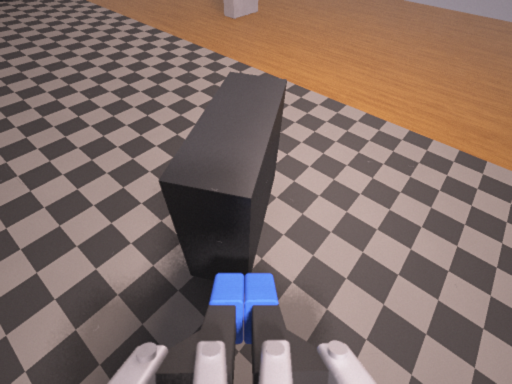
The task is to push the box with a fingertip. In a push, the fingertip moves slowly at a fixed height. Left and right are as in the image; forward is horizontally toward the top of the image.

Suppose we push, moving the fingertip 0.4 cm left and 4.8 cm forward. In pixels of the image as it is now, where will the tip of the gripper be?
(239, 197)

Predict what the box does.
It slides along with almost no turn.

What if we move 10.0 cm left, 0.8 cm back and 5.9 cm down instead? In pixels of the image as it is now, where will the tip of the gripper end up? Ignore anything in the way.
(54, 347)
